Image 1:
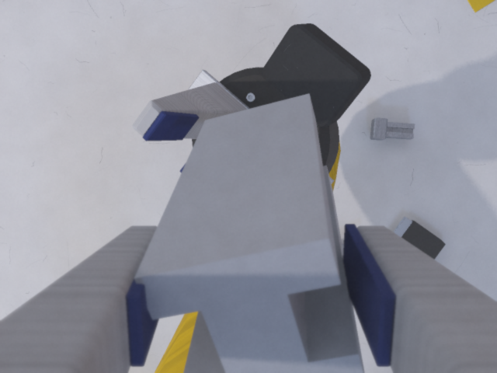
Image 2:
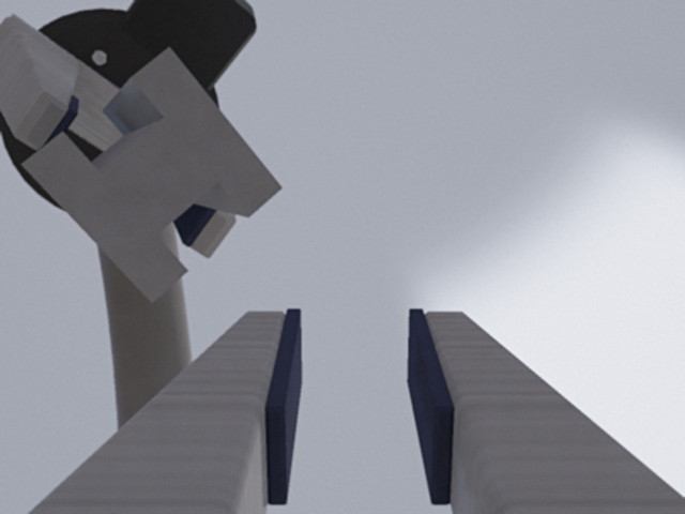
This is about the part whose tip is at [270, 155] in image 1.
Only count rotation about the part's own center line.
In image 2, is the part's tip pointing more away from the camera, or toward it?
toward

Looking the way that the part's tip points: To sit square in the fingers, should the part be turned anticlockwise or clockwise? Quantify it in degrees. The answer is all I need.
16° clockwise

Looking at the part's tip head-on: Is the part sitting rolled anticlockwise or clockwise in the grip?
clockwise
